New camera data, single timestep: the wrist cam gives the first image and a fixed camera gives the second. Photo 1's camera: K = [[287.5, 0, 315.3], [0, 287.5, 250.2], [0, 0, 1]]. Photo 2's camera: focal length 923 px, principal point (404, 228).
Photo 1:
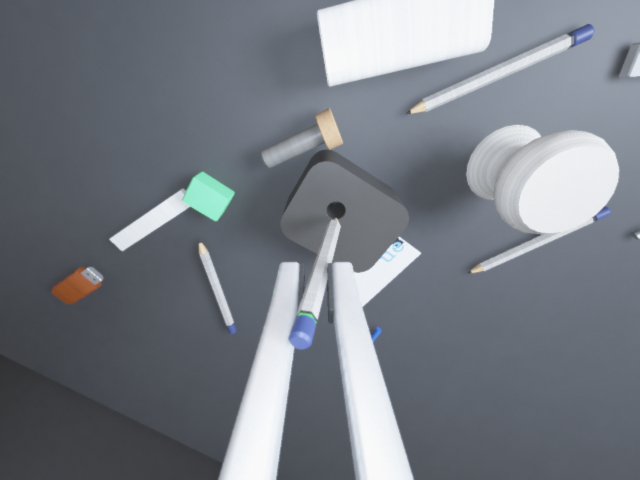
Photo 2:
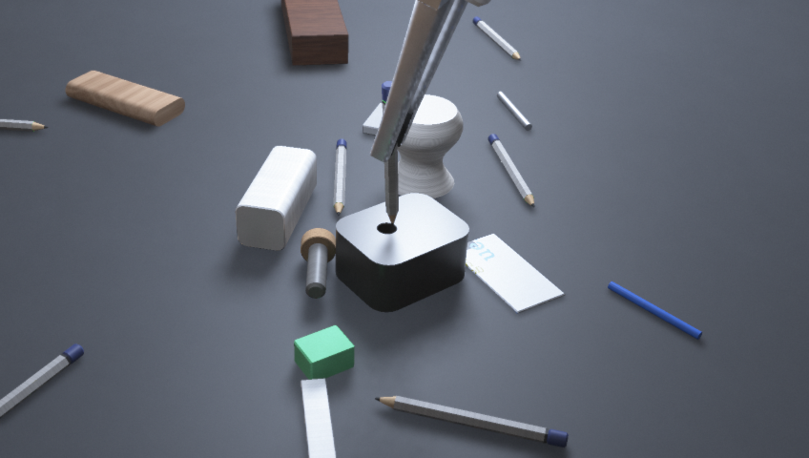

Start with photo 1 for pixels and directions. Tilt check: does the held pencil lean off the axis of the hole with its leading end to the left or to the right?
Right

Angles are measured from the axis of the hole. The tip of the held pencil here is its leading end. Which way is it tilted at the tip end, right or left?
right
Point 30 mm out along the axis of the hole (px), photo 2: (388, 184)
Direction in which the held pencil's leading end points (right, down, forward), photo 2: [0.01, 0.74, 0.67]
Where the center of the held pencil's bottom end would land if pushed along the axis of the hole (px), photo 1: (336, 216)
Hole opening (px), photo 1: (335, 210)
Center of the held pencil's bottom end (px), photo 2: (392, 225)
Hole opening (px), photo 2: (386, 228)
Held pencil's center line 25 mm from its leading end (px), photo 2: (391, 192)

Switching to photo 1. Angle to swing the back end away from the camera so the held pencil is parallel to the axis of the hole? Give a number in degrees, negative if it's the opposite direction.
1

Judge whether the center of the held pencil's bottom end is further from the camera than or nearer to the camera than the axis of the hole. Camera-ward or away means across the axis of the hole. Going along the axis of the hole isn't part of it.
Further

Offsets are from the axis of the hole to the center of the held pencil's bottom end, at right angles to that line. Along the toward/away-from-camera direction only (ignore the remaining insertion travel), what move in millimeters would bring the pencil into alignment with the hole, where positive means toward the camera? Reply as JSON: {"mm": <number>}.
{"mm": 3}
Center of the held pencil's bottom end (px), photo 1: (336, 218)
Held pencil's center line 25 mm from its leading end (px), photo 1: (330, 237)
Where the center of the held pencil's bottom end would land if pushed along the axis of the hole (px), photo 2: (392, 229)
